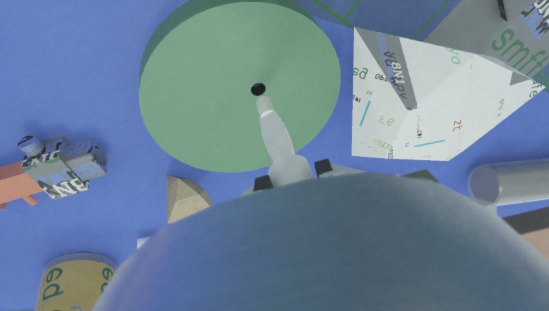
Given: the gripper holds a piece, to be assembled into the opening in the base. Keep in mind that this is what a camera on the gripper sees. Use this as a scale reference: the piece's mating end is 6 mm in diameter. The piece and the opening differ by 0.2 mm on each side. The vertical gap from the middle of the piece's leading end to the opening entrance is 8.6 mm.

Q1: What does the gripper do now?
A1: It's lined up and straight, so slide it straight in.
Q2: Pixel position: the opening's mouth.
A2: (258, 89)
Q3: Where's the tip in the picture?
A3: (263, 101)
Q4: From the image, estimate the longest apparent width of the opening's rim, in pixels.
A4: 15 px
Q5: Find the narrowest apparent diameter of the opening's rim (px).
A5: 13 px
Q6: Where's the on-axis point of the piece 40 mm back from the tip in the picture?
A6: (290, 174)
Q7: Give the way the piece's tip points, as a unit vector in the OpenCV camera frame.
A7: [-0.24, -0.70, 0.67]
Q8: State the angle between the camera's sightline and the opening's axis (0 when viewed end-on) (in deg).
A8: 36°
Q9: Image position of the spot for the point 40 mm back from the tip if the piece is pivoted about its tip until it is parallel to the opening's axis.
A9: (290, 174)
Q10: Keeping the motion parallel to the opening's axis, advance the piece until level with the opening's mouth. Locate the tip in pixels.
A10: (258, 89)
